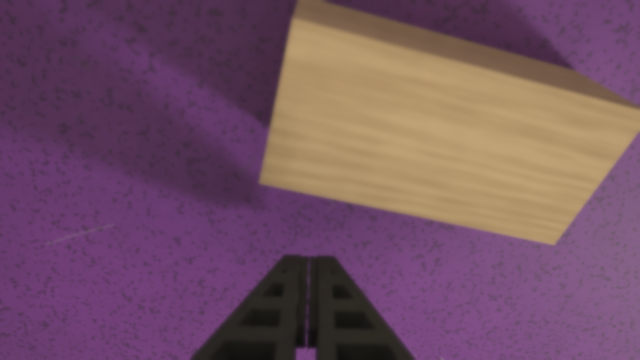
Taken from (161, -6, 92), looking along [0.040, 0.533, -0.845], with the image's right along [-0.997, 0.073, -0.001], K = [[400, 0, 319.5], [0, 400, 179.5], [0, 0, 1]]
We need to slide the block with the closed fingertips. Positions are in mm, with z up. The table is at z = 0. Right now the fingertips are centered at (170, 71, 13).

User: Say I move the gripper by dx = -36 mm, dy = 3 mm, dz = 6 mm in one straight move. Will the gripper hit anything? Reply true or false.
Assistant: false

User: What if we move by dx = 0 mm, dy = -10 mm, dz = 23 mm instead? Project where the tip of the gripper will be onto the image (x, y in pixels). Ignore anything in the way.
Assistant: (302, 307)
